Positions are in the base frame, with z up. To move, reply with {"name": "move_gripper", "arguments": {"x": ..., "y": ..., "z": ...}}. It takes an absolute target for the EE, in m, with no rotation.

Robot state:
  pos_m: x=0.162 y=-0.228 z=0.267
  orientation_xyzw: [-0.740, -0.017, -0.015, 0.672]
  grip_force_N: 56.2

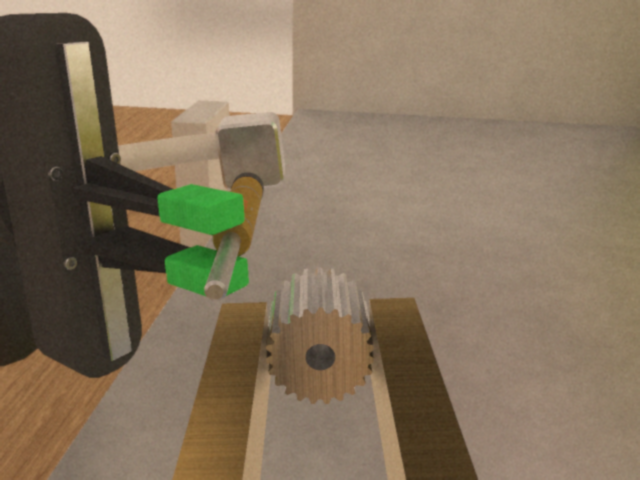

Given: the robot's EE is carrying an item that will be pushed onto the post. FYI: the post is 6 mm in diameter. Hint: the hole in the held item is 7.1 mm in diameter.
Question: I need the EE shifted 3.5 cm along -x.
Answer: {"name": "move_gripper", "arguments": {"x": 0.127, "y": -0.228, "z": 0.267}}
